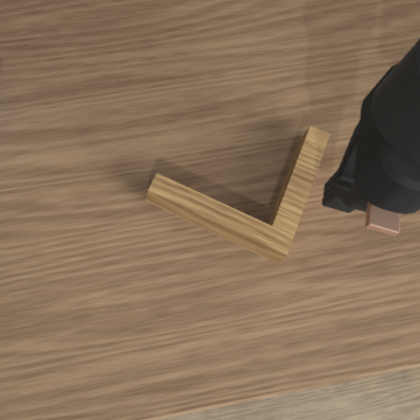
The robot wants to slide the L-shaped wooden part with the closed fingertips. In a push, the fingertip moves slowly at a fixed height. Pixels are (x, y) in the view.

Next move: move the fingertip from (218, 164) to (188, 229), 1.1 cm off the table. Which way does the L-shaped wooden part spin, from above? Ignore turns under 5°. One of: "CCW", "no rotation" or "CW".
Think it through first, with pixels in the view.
In the view, it goes mostly down.
The center of mass is at (254, 201).
The push's line passes left of the center of mass.
Pushing down, left of the center of mass, turns it counterclockwise.
Answer: CCW
